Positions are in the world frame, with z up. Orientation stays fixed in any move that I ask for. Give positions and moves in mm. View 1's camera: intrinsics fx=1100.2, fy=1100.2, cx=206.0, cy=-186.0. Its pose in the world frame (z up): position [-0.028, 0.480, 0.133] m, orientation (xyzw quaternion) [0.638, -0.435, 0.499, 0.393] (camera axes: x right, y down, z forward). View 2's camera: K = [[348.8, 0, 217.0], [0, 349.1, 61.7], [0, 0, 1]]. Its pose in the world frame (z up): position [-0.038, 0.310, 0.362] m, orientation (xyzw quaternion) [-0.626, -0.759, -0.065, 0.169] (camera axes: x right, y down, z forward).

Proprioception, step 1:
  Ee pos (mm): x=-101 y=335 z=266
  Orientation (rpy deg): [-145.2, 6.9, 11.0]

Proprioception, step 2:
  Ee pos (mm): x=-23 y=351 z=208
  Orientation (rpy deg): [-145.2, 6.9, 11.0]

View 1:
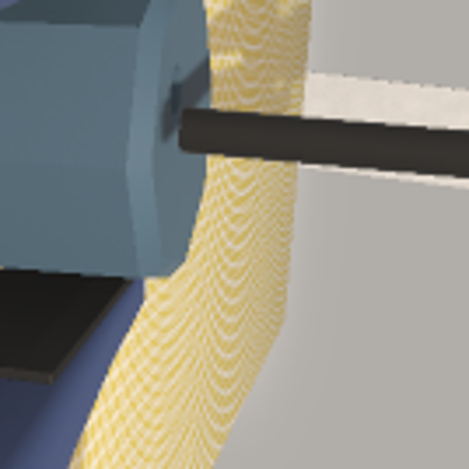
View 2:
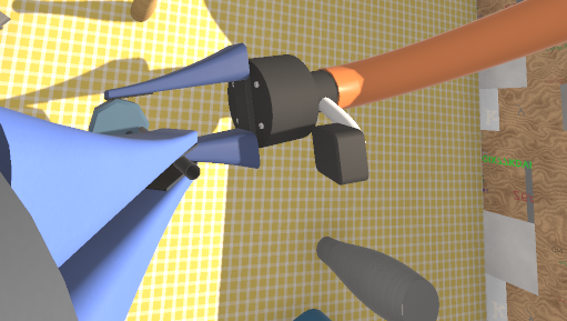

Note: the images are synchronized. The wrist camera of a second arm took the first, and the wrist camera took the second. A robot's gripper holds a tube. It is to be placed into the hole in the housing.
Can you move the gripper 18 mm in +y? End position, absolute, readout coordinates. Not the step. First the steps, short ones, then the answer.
Now at x=-23 y=351 z=208
Move by x=0 y=18 z=0
x: -23 + 0 = -23
y: 351 + 18 = 369
z: 208 + 0 = 208
=> x=-23 y=369 z=208
